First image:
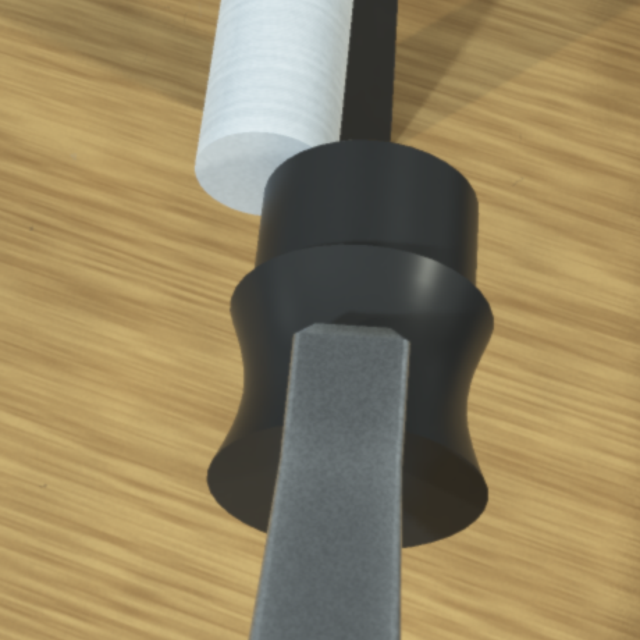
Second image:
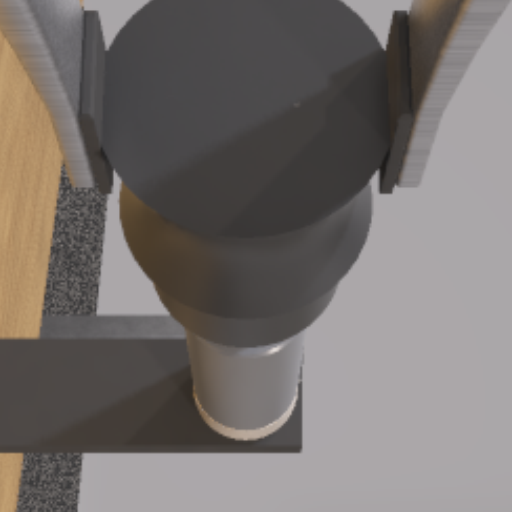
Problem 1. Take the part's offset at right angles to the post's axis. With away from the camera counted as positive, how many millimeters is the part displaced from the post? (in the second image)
-15 mm
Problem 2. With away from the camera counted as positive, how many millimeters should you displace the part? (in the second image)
15 mm
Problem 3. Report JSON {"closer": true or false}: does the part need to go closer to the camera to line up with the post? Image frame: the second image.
{"closer": false}
